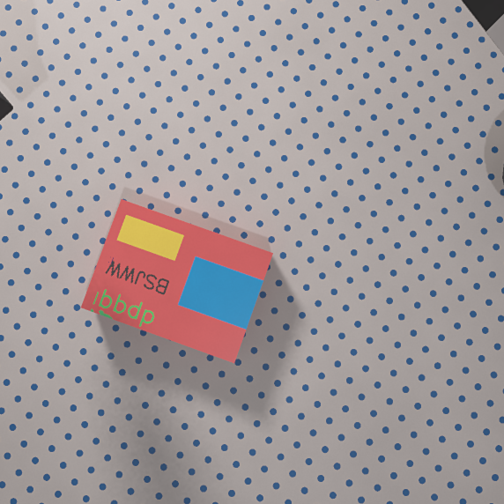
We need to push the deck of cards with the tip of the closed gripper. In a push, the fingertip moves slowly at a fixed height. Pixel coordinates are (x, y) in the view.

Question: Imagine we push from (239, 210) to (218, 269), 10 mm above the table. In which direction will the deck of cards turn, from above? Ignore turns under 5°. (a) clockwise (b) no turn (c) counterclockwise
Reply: a
